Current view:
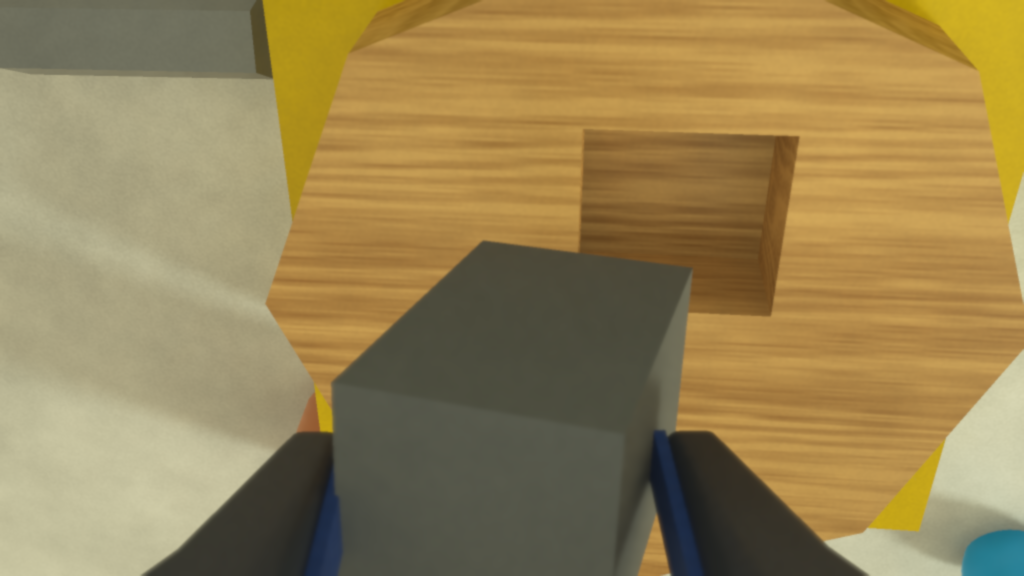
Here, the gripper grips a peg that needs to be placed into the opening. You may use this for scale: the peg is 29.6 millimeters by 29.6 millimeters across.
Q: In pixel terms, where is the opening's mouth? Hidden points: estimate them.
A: [680, 227]

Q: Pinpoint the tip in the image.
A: [578, 351]

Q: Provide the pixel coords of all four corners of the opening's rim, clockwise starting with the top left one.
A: [582, 128], [799, 136], [770, 316], [576, 307]

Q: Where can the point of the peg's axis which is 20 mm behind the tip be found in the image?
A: [541, 414]

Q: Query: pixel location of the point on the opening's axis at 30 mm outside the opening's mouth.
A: [692, 334]

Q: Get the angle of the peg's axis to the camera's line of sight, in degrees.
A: 27

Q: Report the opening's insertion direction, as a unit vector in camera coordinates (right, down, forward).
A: [0.09, -0.53, 0.85]

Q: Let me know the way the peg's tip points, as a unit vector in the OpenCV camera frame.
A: [0.29, -0.34, 0.90]

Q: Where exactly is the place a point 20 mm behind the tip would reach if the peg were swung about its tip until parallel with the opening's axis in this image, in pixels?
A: [573, 443]

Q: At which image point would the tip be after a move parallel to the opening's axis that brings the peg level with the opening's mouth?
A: [584, 264]

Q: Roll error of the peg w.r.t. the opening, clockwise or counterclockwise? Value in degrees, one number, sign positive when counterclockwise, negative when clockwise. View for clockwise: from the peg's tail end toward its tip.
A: 0

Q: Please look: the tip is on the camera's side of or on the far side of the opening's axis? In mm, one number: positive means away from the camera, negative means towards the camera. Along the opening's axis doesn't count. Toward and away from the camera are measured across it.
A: 6.5

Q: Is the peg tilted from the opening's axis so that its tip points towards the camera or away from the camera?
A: Away

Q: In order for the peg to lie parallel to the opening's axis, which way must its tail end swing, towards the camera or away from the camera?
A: Away

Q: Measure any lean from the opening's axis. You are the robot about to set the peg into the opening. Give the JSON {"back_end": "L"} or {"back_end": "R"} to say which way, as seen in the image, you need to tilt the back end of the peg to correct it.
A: {"back_end": "R"}

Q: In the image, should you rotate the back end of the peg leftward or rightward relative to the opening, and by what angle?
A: Rightward, 11°
